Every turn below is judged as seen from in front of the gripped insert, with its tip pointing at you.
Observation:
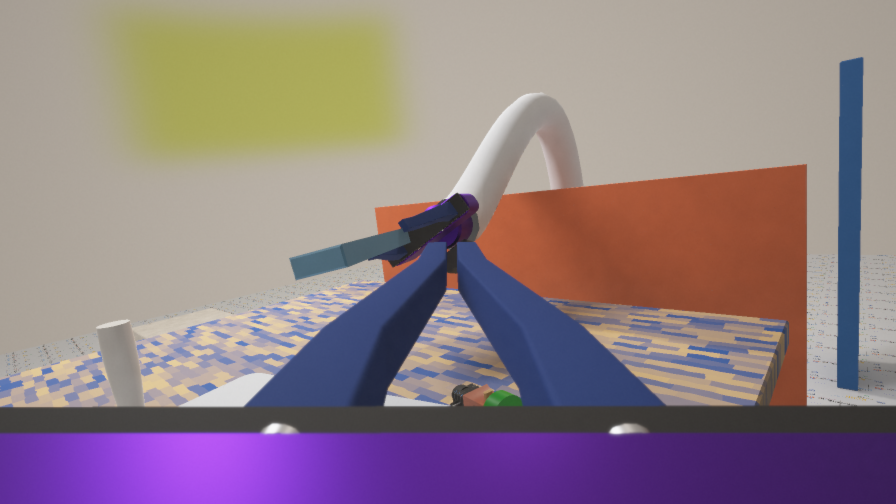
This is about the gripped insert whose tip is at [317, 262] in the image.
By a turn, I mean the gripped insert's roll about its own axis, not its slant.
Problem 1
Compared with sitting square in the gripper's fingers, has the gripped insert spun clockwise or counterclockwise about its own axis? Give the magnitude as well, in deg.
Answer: 22° clockwise
